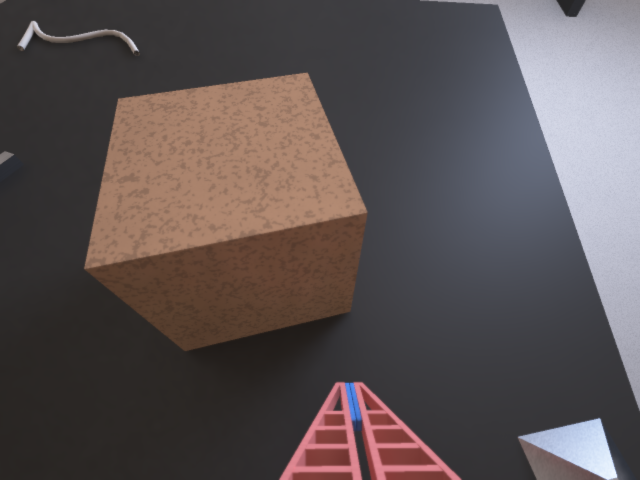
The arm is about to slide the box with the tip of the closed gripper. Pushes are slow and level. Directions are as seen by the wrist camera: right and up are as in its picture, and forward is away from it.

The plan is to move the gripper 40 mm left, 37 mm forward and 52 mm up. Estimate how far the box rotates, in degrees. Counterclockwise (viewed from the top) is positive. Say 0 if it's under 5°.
0

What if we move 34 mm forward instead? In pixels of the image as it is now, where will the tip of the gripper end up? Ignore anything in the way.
(343, 358)

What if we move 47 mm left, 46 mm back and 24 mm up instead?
(192, 379)

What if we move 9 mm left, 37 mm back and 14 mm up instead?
(331, 396)

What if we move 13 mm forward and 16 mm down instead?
(346, 409)
